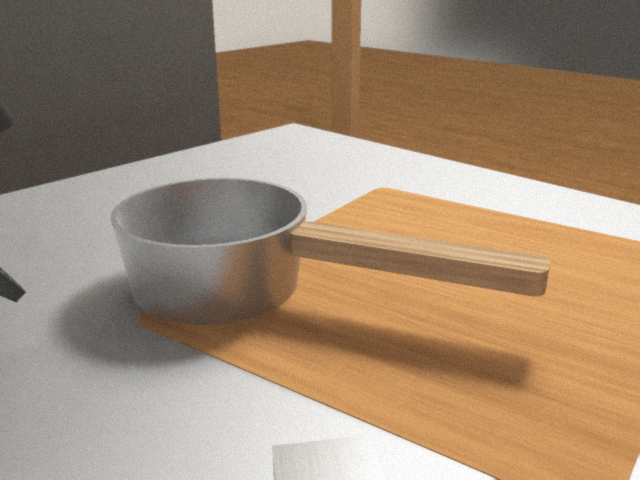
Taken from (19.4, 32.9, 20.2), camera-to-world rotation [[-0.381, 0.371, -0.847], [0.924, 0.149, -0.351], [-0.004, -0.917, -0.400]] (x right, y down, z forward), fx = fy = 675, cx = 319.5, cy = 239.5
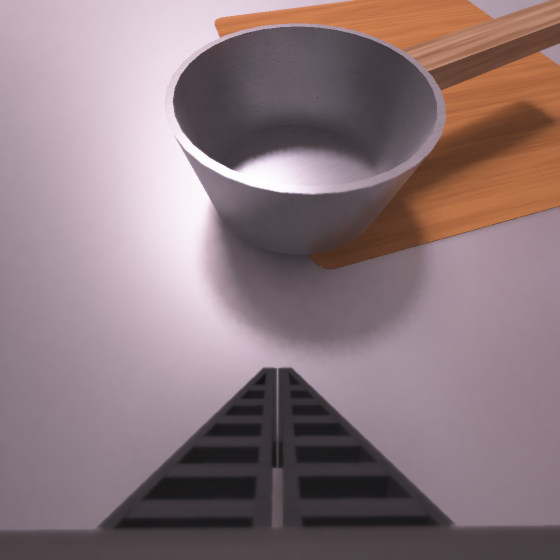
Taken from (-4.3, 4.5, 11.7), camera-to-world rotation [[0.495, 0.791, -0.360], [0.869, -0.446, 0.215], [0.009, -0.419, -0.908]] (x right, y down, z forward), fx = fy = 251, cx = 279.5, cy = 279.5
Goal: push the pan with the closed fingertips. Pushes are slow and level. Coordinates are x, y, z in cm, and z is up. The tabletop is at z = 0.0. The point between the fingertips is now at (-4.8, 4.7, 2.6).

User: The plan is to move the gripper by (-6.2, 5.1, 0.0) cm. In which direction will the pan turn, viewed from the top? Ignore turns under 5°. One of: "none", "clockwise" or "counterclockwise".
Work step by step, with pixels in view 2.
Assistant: The push goes from (277, 377) to (307, 198).
In view 2, it goes mostly up.
The center of mass is at (317, 145). Projected to the push's height, it's at (318, 137).
The push's line passes through the center of mass.
Pushing up, through the center of mass, slides it with almost no turn.
Answer: none

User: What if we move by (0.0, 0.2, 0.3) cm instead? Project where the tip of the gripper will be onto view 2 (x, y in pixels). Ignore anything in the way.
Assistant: (283, 373)
